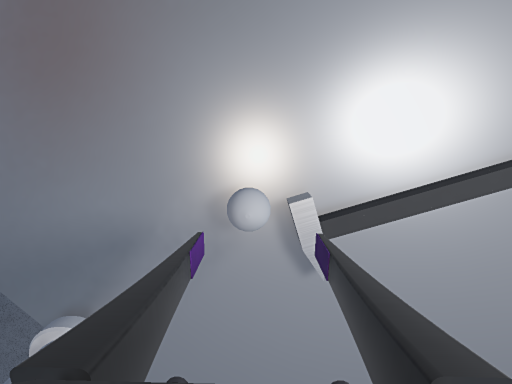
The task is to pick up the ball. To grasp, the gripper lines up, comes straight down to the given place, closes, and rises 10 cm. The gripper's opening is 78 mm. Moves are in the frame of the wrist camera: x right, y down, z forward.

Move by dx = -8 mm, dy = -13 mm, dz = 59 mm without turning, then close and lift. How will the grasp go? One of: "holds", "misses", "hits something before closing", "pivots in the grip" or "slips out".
holds

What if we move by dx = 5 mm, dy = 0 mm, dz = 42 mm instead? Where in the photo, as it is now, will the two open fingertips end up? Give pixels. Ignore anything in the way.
(220, 232) and (308, 233)

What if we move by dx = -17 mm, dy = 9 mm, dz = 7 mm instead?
(183, 252) and (290, 254)

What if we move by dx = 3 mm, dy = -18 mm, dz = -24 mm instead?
(199, 221) and (329, 223)

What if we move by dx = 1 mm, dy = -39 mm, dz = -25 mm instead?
(196, 187) and (328, 188)
